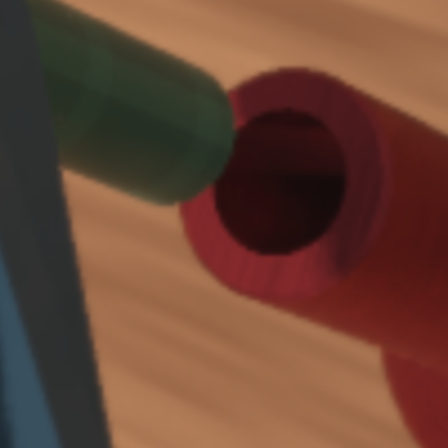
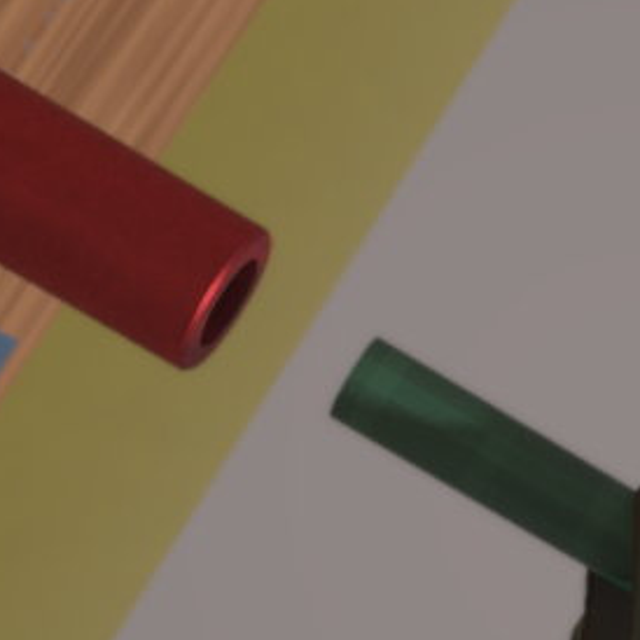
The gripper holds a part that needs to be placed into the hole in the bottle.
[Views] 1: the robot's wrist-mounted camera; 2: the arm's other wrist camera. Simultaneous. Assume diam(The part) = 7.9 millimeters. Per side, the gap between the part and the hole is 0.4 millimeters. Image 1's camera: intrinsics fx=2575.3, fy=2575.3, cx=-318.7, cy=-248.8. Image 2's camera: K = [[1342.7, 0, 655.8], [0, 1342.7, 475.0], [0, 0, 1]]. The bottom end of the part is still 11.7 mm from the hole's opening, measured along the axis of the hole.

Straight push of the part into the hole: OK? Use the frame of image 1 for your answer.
Yes. It's lined up and straight, so push it straight in.
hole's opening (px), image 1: (278, 181)
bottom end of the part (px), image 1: (170, 134)
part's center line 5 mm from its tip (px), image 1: (120, 111)
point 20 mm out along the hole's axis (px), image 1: (86, 96)
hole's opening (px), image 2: (229, 303)
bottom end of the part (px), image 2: (353, 376)
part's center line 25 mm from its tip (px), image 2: (608, 527)
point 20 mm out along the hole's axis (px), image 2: (439, 427)
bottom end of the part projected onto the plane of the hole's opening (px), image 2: (229, 303)
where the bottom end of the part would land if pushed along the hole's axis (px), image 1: (278, 181)
